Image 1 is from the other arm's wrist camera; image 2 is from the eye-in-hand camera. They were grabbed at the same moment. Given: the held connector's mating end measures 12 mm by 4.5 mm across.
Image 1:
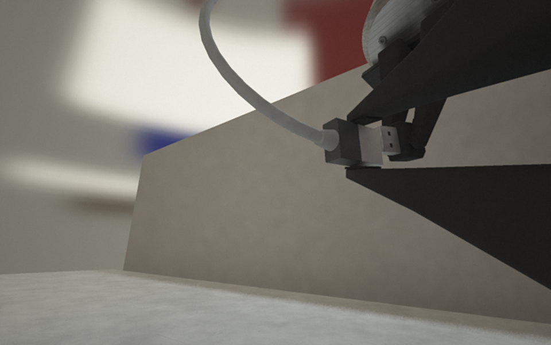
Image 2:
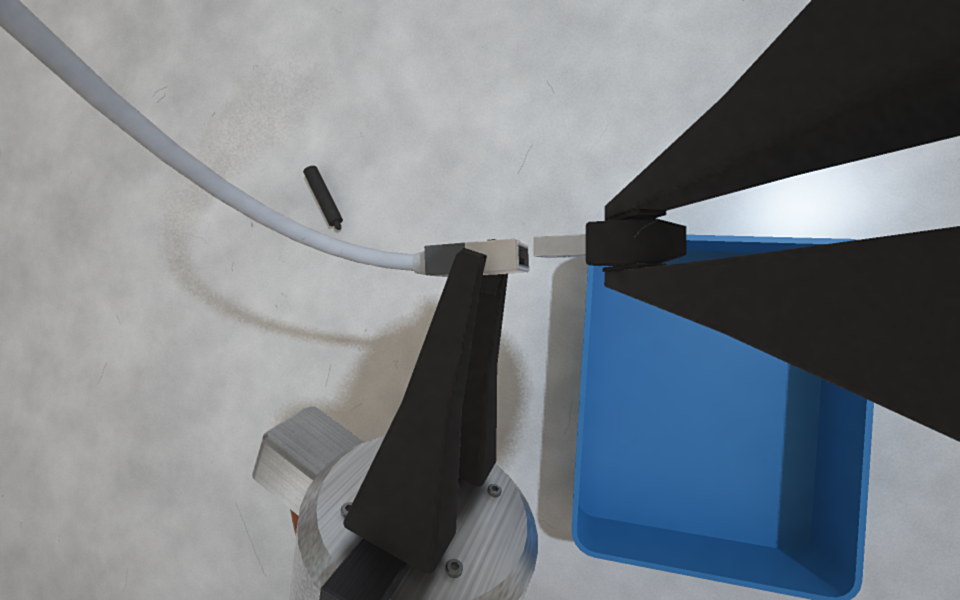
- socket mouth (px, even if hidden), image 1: (373, 150)
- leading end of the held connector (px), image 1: (377, 140)
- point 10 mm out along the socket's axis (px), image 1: (388, 153)
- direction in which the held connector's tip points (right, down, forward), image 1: [-0.86, 0.02, -0.51]
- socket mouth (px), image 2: (523, 256)
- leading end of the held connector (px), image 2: (540, 247)
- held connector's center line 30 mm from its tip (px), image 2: (678, 242)
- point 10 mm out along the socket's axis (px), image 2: (563, 253)
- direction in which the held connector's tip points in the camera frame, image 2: [-0.92, -0.01, 0.40]
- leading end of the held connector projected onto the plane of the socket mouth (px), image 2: (518, 249)
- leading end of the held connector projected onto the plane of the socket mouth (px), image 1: (369, 138)
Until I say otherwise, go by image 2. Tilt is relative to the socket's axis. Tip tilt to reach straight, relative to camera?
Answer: 6° toward the camera.
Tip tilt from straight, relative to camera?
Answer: 6° away from the camera.
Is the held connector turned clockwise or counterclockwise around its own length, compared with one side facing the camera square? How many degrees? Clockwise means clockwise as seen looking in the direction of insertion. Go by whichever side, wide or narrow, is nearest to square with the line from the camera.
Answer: clockwise, 4 degrees
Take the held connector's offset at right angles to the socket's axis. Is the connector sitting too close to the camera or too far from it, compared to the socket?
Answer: Too close
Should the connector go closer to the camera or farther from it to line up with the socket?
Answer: Farther
